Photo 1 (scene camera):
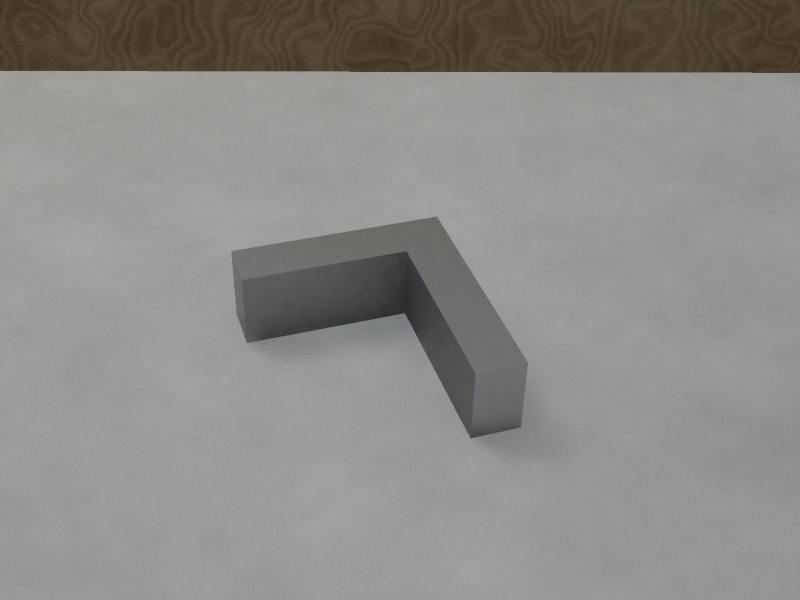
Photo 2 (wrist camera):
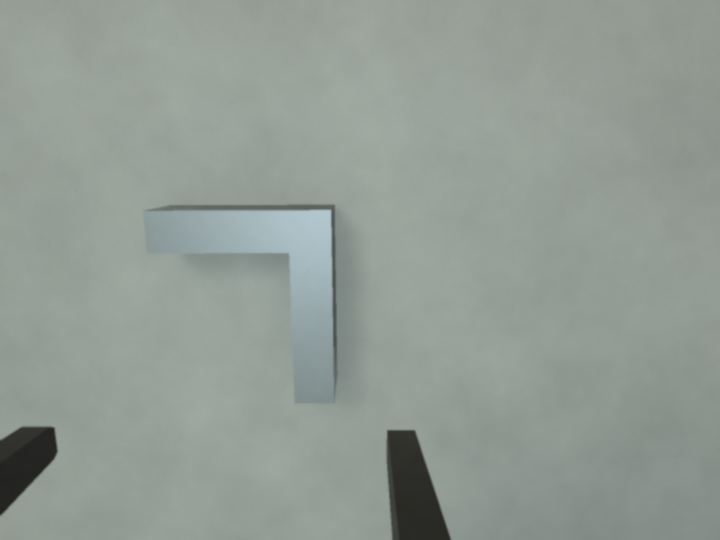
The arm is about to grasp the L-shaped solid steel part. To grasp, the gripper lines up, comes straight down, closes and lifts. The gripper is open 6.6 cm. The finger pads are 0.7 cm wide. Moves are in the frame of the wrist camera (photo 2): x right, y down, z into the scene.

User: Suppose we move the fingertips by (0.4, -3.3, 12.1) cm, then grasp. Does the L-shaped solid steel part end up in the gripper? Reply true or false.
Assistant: false

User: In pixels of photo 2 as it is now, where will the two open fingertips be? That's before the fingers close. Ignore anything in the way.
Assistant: (234, 272) and (381, 273)

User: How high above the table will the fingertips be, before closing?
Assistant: 3.6 cm
